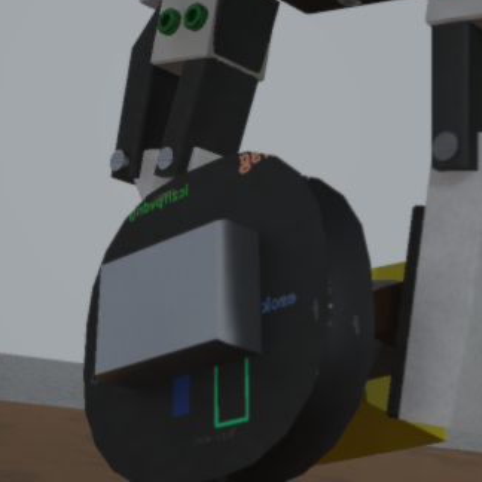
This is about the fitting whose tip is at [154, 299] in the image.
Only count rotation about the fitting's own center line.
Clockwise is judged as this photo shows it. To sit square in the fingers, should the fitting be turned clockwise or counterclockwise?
clockwise

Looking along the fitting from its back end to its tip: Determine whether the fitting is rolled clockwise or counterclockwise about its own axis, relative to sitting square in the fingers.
clockwise
